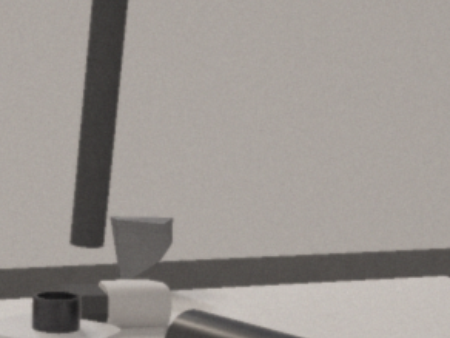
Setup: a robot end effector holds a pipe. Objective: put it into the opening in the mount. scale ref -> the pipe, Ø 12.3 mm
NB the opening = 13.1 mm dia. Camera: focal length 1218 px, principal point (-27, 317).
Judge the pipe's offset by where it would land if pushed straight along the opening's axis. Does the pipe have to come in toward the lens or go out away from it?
in
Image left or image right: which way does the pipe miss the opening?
Image right
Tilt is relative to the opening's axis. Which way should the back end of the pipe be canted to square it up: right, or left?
It should be canted left.
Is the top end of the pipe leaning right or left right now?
Right
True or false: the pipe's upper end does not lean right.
false
